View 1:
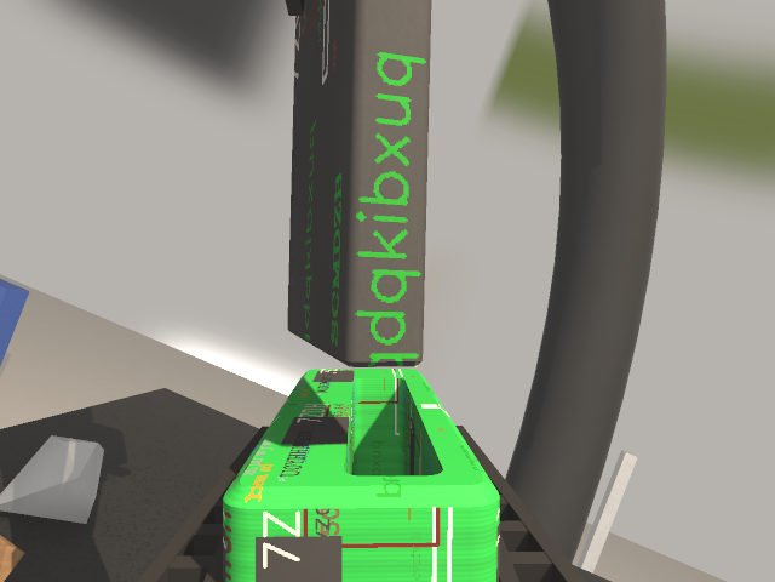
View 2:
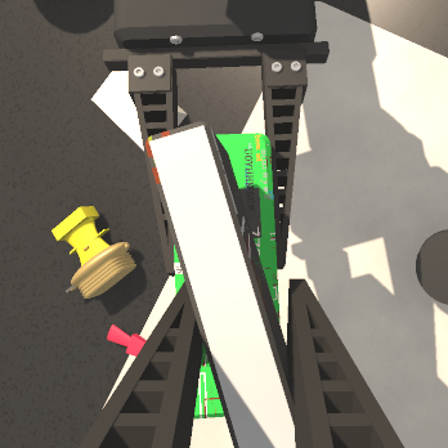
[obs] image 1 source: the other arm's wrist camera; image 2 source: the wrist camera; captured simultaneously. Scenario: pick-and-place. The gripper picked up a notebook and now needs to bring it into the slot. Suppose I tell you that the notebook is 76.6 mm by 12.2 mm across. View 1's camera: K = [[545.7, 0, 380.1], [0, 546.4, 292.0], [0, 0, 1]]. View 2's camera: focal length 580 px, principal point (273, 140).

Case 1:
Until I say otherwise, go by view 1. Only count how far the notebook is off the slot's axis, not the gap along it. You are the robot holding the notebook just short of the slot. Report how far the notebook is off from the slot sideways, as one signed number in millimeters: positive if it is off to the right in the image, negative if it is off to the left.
-10.4 mm
